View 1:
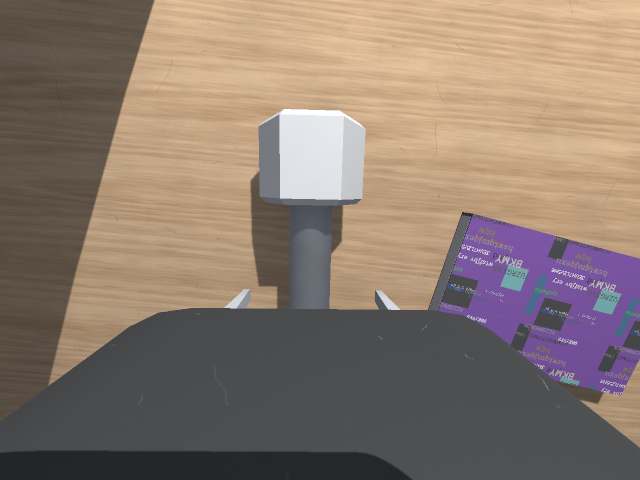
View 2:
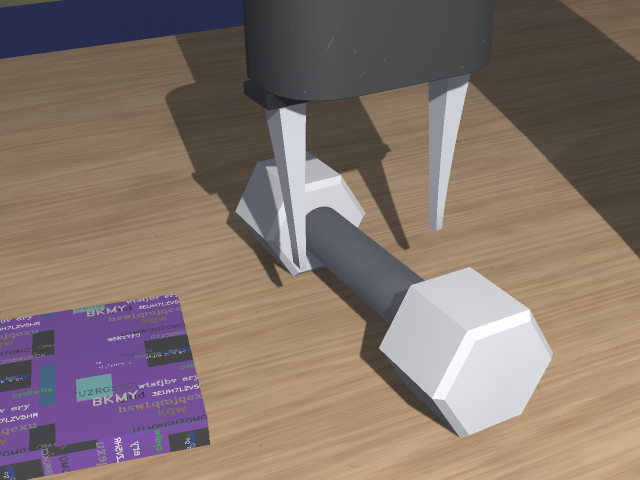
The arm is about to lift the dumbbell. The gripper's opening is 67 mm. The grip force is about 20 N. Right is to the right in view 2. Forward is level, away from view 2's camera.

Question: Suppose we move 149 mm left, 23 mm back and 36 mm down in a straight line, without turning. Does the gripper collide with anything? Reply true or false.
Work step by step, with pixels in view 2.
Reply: Path of the gripper's tip: (369, 246) to (36, 350)
Height above the table: 39 mm to 3 mm
After 25 mm, a finger hits the dumbbell at (376, 242).
Answer: true
